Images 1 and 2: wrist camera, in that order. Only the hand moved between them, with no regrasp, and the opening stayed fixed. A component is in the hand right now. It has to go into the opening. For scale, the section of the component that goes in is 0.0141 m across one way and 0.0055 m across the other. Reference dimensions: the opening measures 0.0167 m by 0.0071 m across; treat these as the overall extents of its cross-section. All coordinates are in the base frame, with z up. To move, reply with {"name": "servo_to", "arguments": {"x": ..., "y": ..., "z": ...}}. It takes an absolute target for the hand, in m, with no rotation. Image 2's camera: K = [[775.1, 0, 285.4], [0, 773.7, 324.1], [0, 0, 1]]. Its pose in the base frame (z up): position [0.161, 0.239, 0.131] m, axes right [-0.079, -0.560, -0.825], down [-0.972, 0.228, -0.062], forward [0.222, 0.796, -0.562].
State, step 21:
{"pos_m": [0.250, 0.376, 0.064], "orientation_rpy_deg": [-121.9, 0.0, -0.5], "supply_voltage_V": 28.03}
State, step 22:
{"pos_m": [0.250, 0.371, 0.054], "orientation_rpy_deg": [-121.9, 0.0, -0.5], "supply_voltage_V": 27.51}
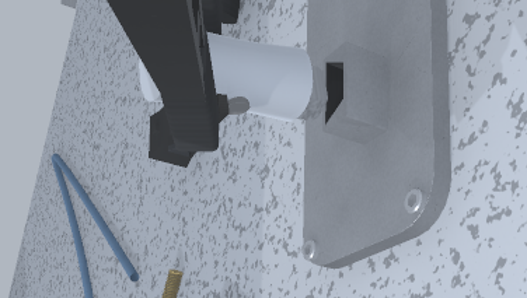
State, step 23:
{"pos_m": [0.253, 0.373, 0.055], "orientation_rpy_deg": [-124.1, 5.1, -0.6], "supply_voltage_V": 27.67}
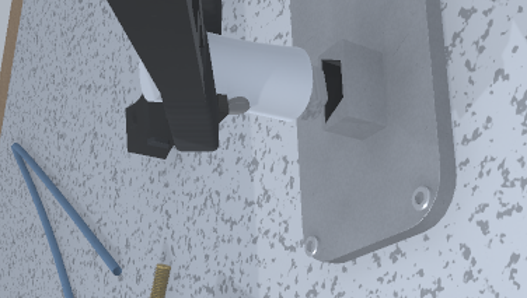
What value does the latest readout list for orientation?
[-124.1, 5.1, -0.6]

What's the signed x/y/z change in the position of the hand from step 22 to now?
[0.003, 0.002, 0.001]
